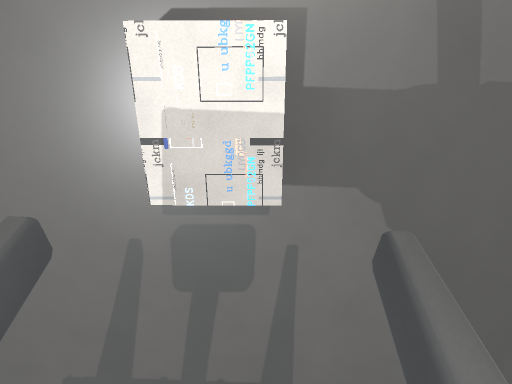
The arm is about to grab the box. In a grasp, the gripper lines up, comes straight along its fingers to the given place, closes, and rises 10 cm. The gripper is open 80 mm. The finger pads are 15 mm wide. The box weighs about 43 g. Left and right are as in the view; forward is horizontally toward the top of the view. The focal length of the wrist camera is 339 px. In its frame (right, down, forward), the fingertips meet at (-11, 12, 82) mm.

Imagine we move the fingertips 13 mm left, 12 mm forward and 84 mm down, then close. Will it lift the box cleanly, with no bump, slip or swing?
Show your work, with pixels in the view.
Open fingertips: (117, 114) and (293, 121)
Their height above the table: 23 mm
Way in: clear.
The fingers overlap it by 18 mm from their tips.
Width at the pads: 60 mm
Once gripped, the pads press on it head-on.
Weight: about 43 g
Center of mass: (216, 113)
The pads can hold that.
Answer: Yes.
